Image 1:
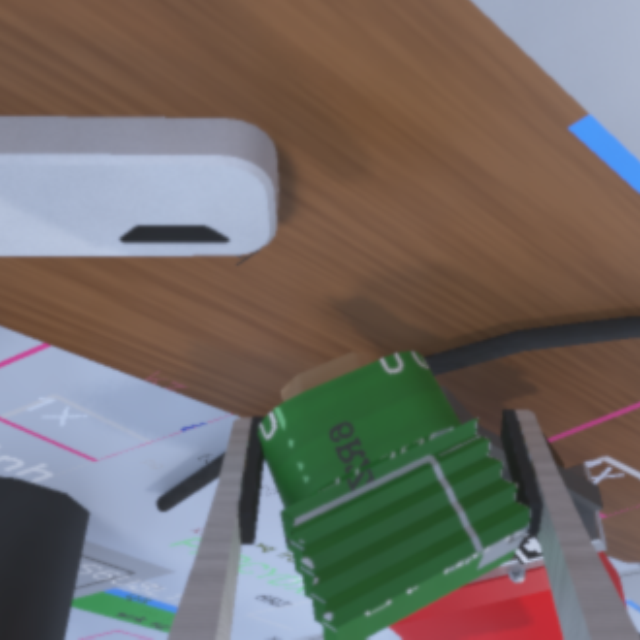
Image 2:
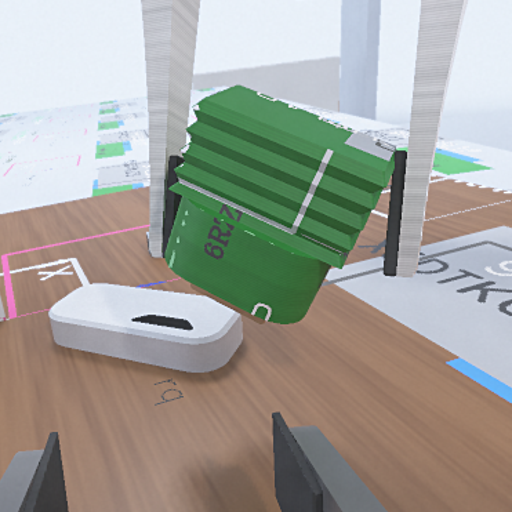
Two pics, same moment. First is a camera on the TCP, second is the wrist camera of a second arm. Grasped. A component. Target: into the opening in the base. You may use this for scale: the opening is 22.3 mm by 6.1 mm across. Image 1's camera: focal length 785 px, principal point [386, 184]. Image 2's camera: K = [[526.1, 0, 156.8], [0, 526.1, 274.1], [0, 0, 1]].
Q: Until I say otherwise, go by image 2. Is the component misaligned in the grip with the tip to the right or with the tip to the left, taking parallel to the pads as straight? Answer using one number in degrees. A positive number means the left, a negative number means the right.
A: 24
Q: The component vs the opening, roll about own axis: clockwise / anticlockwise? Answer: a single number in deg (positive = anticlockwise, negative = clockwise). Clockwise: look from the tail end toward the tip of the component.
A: 1
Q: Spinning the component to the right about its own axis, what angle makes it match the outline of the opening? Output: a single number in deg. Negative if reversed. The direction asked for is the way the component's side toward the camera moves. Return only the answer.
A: -1
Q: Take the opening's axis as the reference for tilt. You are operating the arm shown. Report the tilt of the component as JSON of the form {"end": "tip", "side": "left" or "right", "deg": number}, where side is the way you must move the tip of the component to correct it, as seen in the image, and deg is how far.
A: {"end": "tip", "side": "right", "deg": 20}
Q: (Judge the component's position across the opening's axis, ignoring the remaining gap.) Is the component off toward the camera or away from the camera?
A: toward the camera
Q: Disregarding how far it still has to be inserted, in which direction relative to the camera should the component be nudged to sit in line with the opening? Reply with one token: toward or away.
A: away
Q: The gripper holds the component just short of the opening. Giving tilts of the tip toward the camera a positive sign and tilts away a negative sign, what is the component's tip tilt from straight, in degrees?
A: -12°
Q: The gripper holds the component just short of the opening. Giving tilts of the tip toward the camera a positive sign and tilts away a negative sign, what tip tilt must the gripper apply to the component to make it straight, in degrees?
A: +12°
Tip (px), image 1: [325, 367]
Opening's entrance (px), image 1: [173, 234]
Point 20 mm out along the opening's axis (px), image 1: [158, 318]
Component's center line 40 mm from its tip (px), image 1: [414, 554]
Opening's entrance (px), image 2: [164, 321]
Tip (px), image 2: [228, 302]
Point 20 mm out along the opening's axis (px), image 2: [156, 263]
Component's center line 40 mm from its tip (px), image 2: [289, 153]
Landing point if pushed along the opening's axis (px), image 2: [233, 370]
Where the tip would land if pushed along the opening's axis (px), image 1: [325, 287]
